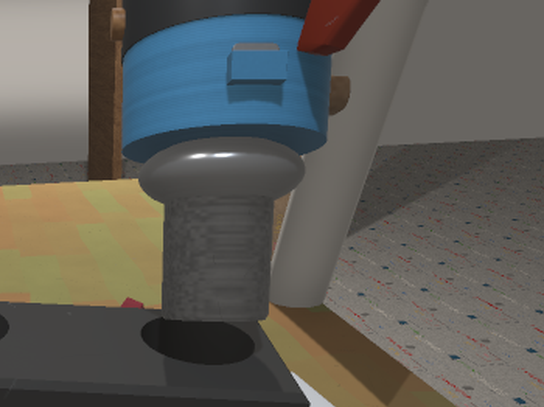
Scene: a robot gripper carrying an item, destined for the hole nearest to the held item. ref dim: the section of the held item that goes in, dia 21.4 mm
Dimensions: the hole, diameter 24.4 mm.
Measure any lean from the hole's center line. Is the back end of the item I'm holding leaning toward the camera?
No.

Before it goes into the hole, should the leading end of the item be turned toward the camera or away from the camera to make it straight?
away

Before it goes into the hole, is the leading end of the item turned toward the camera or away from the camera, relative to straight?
toward

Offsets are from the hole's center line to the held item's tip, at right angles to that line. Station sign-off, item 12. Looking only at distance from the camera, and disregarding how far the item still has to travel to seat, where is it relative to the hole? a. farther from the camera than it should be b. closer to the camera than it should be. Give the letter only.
b

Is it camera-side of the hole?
Yes.

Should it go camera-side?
No.

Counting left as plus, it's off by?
-2.6 mm

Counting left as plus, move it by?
2.6 mm

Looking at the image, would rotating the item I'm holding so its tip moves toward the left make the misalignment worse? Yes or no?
No

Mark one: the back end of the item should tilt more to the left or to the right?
right

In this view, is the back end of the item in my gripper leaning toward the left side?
Yes
